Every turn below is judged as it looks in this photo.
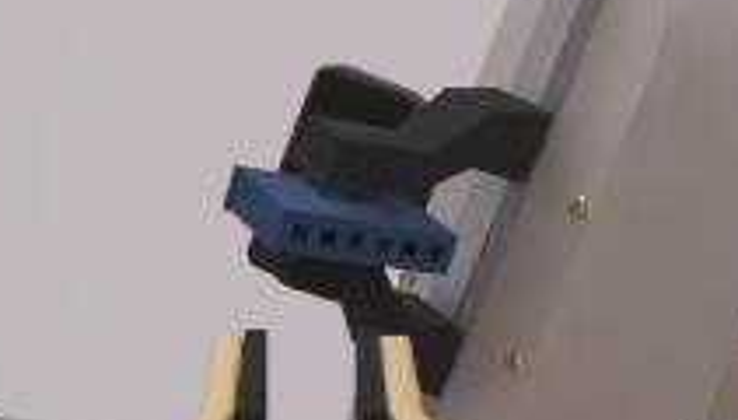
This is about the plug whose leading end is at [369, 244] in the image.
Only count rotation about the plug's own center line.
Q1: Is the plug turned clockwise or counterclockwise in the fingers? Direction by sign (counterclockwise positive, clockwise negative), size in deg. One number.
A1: 4
